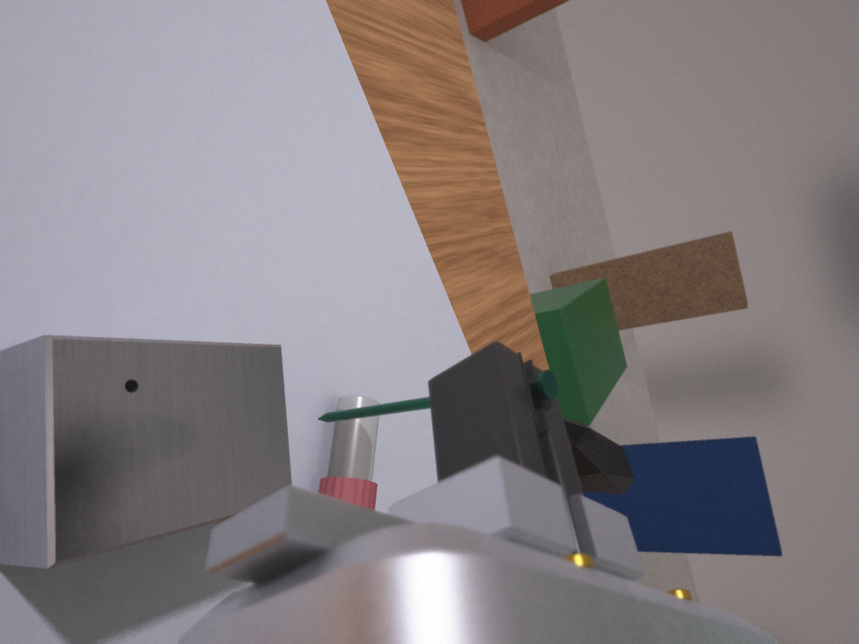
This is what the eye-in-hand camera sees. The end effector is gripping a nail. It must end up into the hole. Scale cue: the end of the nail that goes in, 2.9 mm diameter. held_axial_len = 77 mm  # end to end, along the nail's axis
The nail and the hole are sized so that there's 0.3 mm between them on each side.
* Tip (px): (318, 418)
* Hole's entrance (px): (131, 386)
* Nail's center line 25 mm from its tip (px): (377, 410)
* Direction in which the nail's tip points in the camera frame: [-0.76, 0.20, 0.62]
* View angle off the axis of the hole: 30°
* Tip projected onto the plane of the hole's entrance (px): (249, 427)

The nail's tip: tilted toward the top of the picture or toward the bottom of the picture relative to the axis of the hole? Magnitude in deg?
1° down

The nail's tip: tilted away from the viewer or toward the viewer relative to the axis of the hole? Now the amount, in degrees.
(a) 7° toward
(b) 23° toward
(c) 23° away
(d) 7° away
d

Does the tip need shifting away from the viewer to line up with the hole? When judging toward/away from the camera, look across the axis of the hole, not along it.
No
